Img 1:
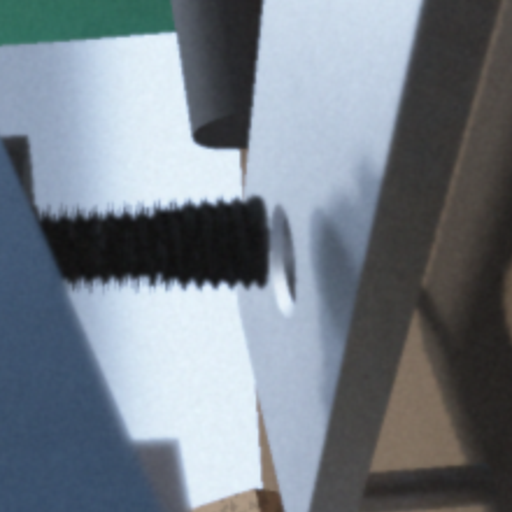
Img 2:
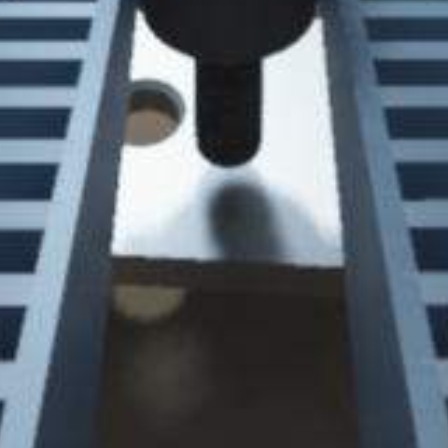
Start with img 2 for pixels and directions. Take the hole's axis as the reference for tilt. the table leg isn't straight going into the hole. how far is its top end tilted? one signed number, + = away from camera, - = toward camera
+3.5°
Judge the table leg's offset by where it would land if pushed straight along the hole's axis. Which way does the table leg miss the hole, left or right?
right
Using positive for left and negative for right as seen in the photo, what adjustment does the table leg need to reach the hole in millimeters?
+12.3 mm
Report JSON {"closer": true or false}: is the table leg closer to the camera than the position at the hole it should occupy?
{"closer": true}
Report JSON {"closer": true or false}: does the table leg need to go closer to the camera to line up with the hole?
{"closer": false}
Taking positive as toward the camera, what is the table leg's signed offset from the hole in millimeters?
+11.0 mm
